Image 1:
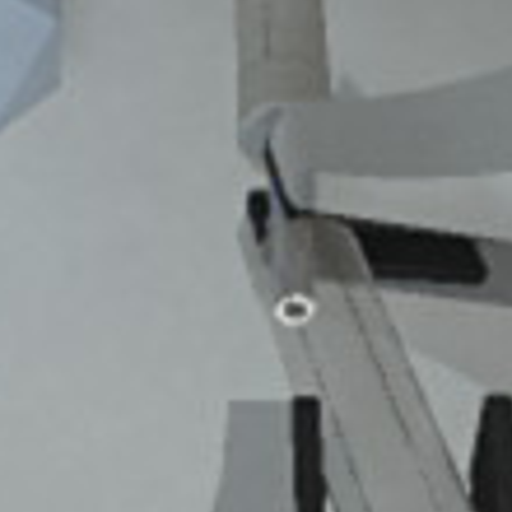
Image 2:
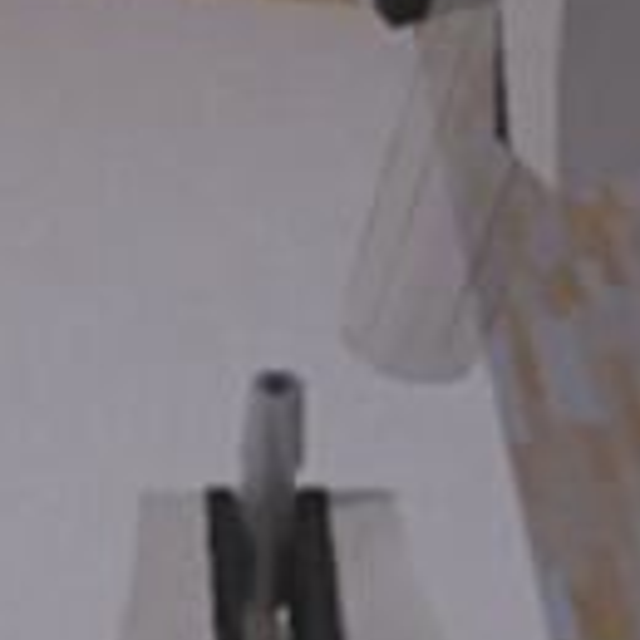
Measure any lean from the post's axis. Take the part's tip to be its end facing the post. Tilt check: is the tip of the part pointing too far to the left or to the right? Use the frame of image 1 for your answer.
left
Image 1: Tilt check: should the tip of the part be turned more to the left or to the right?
right
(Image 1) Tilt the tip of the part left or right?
Right
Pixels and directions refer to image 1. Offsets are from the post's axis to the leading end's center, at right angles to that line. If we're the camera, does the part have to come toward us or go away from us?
away from us
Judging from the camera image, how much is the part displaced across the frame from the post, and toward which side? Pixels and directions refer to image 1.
1.1 mm toward the right
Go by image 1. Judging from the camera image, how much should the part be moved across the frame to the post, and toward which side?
1.1 mm toward the left
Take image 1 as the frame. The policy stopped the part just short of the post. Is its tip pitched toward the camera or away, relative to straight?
Its tip is pitched away from the camera.
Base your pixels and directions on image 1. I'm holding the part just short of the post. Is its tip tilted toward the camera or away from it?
Away from the camera.
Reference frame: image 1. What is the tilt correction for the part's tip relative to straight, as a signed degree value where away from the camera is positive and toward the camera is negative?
-2°
